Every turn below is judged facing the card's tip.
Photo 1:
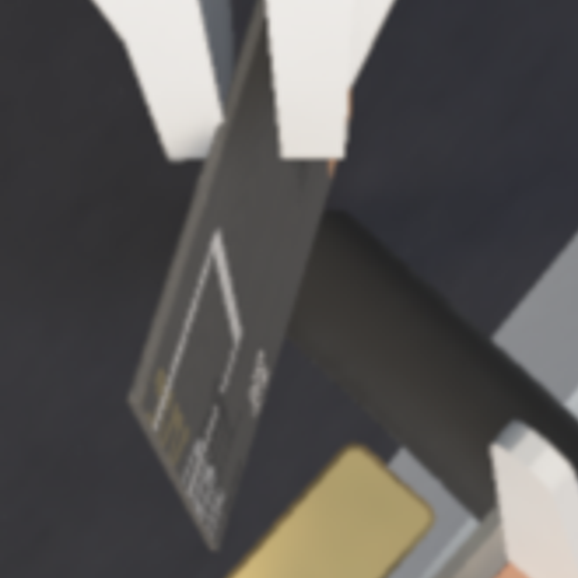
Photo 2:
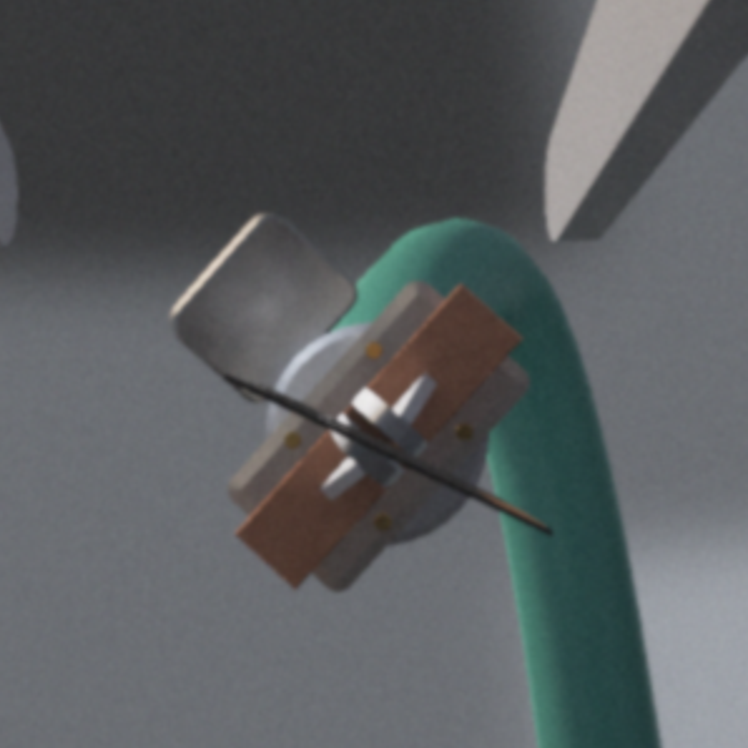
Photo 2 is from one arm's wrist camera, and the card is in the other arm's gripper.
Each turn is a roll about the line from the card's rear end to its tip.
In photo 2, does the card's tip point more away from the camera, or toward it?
toward
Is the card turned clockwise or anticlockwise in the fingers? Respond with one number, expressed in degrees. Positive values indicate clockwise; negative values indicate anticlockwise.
-17
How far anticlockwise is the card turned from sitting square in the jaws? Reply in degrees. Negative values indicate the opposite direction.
17
